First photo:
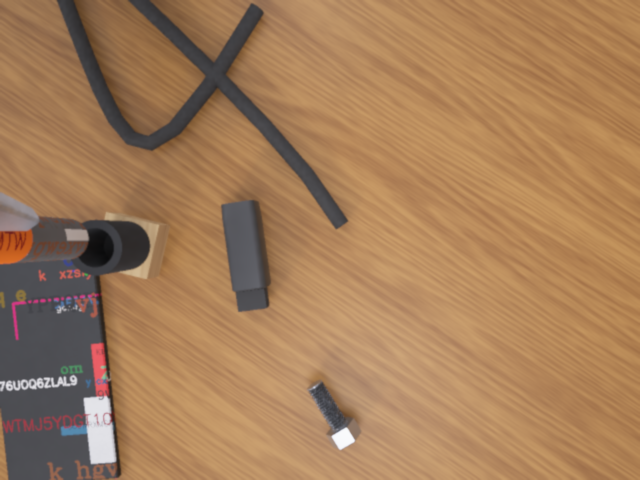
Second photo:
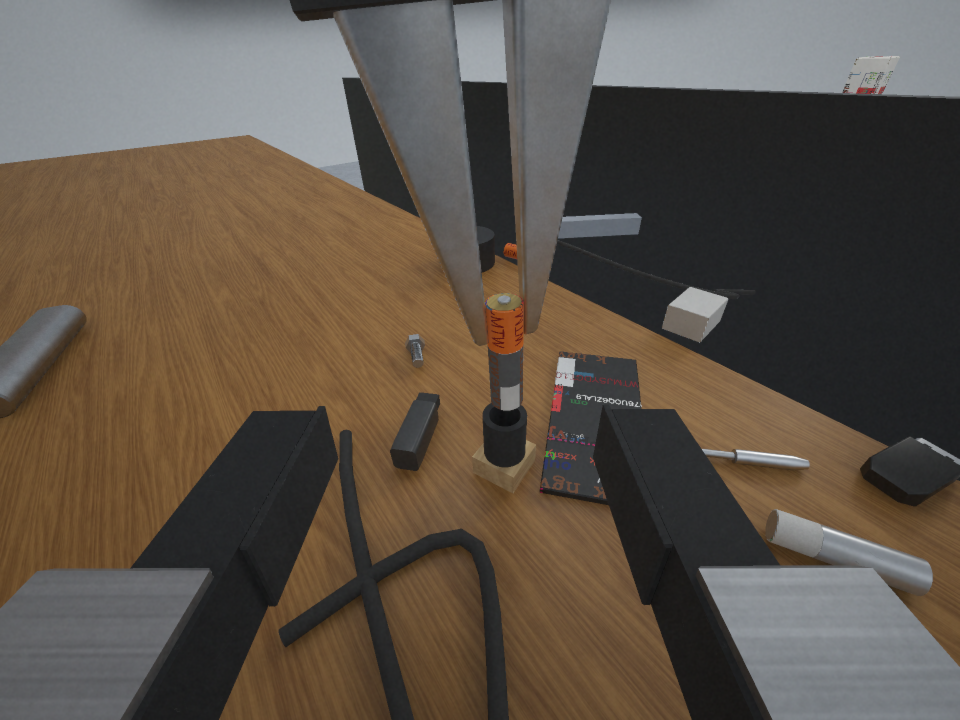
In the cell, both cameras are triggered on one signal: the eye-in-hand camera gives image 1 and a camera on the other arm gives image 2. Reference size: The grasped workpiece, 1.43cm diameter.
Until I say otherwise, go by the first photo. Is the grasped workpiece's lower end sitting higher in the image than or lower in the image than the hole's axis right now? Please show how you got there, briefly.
Tip at (69, 239), hole at (94, 247)
Gap along the axis ≈ 13.5 mm
Pushed straight in, it lands at (89, 238)
Its miss has a component of 9.6 px up in the image
Scale that way ≈ 2.64 px/mm
Offset = 9.6 / 2.64 = 3.6 mm
Answer: higher
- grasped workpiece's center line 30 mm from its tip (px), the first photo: (11, 238)
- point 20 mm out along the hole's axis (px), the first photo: (63, 249)
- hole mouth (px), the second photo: (504, 414)
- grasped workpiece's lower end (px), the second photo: (506, 399)
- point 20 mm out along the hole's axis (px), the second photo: (504, 382)
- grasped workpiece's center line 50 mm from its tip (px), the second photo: (504, 301)
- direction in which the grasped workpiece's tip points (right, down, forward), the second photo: [0.06, 0.79, 0.62]
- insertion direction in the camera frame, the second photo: [0.03, 0.80, 0.60]
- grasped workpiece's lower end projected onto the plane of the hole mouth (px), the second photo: (506, 420)
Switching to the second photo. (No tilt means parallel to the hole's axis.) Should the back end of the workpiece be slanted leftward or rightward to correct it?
It should be slanted rightward.
